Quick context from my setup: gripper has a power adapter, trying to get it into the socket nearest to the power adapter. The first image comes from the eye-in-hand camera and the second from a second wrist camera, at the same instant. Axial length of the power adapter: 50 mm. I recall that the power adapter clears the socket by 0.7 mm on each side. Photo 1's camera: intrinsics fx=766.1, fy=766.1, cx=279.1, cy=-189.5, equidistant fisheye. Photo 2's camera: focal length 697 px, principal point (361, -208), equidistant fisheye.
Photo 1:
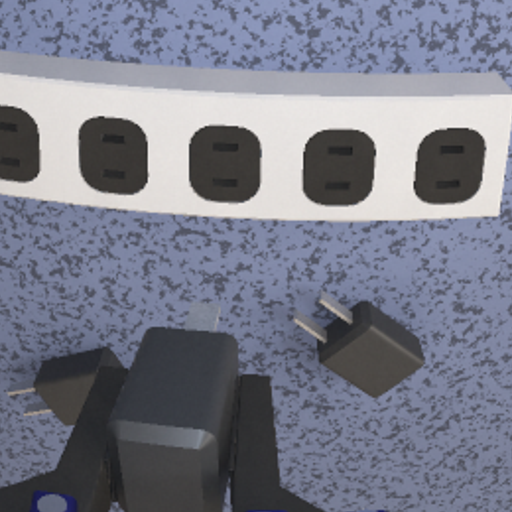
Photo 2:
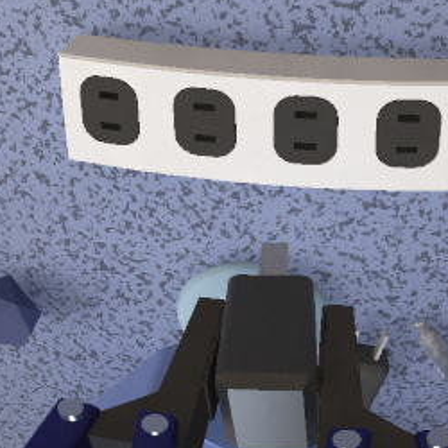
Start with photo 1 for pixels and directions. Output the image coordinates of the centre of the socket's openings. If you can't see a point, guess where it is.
(224, 165)
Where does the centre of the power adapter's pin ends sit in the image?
(207, 326)
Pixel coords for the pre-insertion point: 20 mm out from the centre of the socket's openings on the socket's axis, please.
(220, 195)
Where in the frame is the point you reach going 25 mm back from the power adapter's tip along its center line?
(187, 396)
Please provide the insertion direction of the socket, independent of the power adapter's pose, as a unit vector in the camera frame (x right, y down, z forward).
[0.00, 0.00, 1.00]
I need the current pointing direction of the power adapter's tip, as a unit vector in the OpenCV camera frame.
[0.07, 0.04, 1.00]
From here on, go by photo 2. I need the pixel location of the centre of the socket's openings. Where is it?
(305, 131)
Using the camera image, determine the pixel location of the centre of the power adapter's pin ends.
(276, 263)
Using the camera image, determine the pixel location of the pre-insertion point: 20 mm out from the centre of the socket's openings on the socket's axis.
(300, 159)
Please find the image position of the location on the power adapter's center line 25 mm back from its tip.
(272, 333)
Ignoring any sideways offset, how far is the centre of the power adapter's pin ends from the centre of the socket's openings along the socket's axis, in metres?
0.079 m
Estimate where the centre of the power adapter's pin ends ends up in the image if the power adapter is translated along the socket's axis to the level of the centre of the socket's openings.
(301, 123)
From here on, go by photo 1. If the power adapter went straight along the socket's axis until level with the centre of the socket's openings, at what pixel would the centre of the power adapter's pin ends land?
(229, 173)
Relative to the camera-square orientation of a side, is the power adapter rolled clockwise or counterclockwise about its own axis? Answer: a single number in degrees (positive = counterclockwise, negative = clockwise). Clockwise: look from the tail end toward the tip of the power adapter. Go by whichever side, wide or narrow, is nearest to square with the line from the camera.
13.5
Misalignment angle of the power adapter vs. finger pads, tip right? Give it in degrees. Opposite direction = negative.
4.0
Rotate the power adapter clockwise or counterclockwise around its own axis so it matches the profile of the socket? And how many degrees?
2.1 degrees clockwise
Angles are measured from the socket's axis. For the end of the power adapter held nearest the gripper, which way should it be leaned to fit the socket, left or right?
right
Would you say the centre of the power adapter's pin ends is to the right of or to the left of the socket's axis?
Right
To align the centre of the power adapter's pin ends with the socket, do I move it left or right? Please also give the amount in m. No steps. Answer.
0.002 m left
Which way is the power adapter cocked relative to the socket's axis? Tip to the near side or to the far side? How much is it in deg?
1.9 degrees to the far side
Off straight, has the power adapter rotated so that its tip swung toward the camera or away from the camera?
Away from the camera
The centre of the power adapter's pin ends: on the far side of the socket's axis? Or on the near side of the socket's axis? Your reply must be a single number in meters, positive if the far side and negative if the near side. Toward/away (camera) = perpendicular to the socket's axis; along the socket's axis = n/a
0.003
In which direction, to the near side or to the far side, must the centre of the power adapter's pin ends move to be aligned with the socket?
Near side
